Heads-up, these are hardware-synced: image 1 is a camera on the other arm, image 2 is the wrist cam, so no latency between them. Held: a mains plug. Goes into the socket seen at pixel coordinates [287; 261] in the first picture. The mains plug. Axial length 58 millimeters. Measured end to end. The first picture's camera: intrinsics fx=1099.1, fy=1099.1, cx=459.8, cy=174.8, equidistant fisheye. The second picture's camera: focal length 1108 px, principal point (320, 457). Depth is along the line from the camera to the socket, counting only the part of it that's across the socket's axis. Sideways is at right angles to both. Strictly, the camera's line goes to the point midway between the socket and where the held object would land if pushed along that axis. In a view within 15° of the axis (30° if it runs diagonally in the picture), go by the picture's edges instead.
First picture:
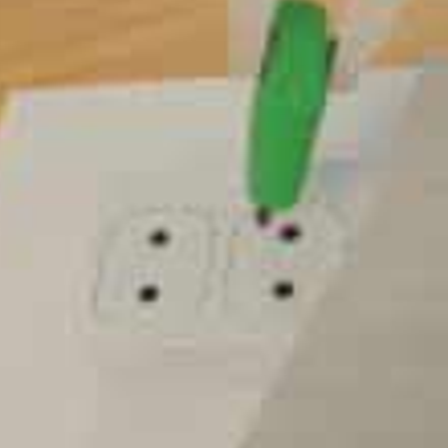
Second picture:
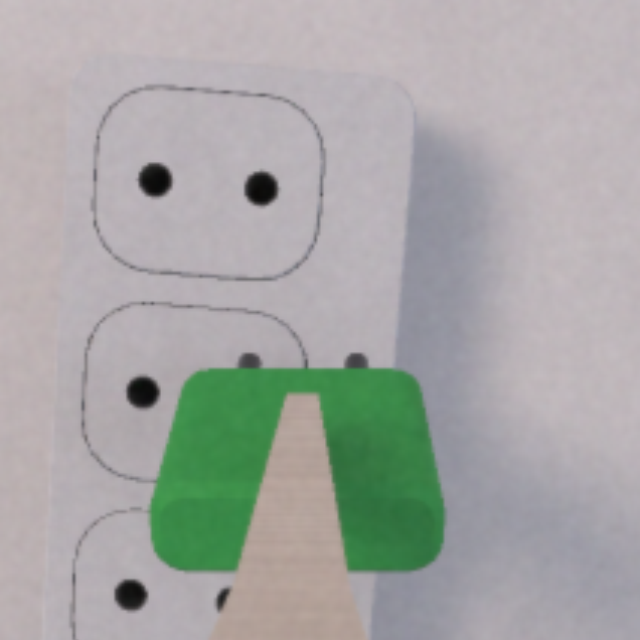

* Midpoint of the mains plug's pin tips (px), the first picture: (262, 195)
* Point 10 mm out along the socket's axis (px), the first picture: (280, 239)
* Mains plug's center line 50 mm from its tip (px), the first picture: (294, 70)
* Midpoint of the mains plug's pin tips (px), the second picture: (303, 362)
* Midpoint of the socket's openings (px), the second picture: (194, 396)
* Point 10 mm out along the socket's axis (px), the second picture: (188, 400)
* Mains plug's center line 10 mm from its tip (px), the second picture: (302, 385)
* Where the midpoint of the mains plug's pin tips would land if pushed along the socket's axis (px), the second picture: (303, 361)
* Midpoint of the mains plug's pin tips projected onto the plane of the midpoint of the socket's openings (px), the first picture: (266, 206)

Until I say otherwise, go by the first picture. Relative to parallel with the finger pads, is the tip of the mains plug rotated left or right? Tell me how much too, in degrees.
0°

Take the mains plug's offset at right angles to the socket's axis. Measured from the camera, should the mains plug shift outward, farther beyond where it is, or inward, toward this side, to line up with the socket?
Inward

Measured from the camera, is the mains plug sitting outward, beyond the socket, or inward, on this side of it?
Outward

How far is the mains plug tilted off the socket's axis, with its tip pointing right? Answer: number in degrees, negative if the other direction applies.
-19

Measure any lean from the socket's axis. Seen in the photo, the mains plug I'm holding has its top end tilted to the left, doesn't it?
No

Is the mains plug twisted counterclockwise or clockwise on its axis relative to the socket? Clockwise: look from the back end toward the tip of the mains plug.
Counterclockwise

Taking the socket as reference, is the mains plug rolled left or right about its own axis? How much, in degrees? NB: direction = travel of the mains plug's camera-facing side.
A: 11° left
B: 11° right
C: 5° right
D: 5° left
C
